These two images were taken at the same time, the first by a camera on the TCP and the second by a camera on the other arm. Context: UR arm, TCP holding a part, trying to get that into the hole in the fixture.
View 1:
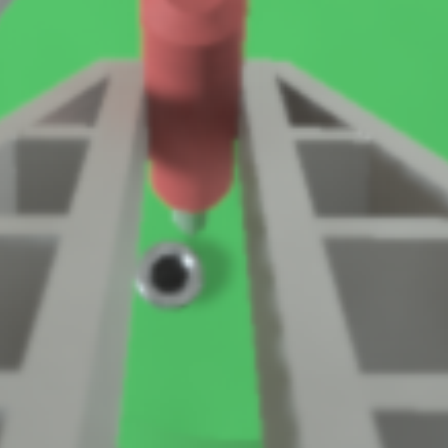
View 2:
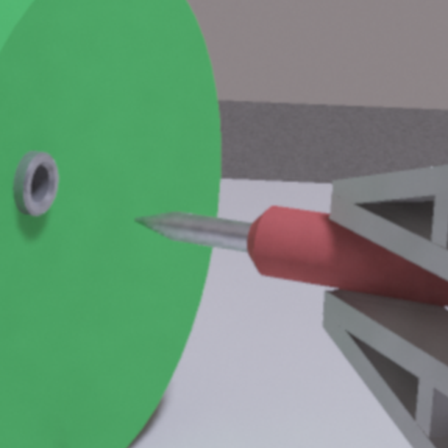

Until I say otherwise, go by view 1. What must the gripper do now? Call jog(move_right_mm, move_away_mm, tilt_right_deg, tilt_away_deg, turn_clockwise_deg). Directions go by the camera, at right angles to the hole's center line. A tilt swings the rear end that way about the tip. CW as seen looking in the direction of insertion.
jog(-2.9, 0.1, 0, 0, 0)
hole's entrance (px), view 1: (169, 272)
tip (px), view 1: (191, 233)
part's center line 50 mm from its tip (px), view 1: (193, 46)
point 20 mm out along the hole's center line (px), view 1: (167, 219)
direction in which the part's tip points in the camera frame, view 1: [-0.01, 0.56, 0.83]
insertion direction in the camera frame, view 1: [-0.01, 0.56, 0.83]
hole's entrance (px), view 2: (42, 184)
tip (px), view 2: (135, 219)
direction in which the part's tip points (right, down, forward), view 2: [-0.85, -0.16, 0.51]
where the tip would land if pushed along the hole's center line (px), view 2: (42, 204)
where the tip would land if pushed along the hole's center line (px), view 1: (191, 272)
